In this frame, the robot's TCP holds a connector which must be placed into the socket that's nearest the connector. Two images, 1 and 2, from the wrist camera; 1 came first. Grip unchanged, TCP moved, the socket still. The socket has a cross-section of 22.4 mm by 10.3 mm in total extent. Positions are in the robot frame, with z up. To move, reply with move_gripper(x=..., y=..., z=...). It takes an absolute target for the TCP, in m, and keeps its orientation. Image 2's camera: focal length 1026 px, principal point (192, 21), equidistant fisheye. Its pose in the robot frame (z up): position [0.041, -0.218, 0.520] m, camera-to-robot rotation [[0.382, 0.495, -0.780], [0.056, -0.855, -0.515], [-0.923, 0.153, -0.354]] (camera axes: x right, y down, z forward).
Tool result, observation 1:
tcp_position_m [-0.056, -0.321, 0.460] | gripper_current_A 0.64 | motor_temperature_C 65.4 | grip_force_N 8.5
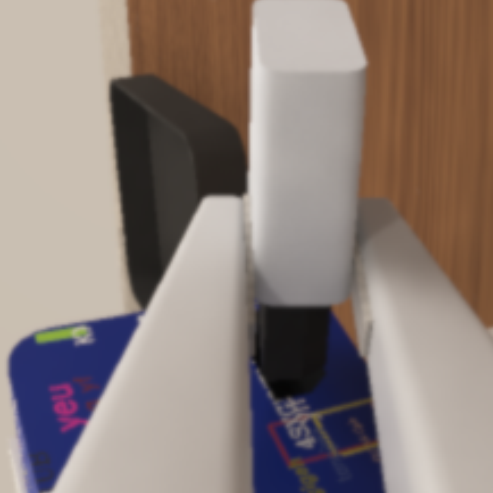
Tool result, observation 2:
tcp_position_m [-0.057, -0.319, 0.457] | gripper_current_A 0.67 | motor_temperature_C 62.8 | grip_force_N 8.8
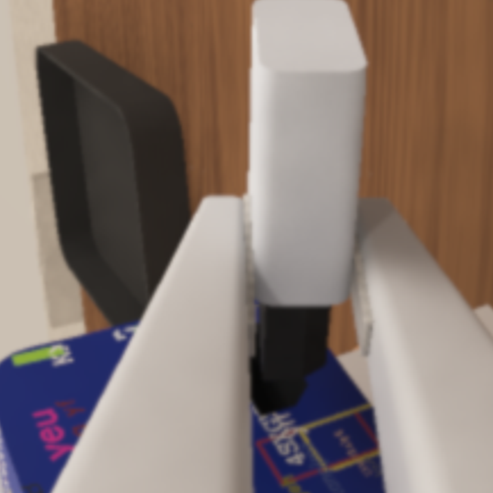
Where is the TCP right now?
[-0.057, -0.319, 0.457]
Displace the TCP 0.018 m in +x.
move_gripper(x=-0.039, y=-0.319, z=0.457)
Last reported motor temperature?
62.8 C
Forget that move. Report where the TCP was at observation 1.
[-0.056, -0.321, 0.460]
